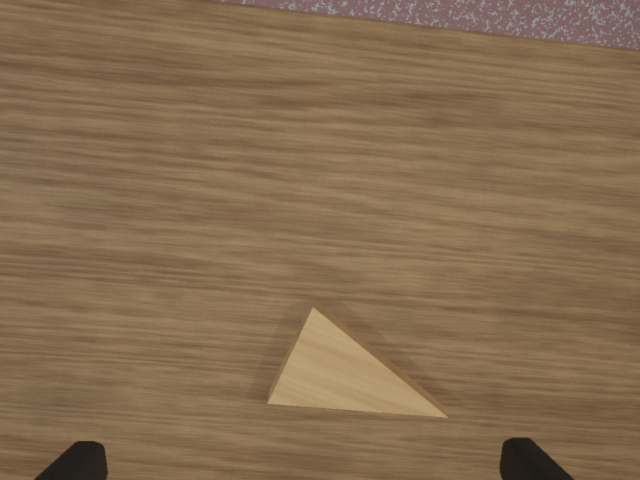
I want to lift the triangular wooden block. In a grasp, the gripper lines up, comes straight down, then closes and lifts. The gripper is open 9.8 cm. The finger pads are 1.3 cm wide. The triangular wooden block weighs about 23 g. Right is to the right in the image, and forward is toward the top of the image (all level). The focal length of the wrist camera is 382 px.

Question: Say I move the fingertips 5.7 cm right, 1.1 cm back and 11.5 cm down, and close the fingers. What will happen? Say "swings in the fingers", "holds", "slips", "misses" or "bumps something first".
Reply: bumps something first

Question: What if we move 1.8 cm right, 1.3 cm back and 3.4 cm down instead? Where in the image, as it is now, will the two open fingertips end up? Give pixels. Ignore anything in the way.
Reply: (216, 412) and (498, 410)

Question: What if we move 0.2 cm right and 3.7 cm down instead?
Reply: (167, 373) and (453, 372)
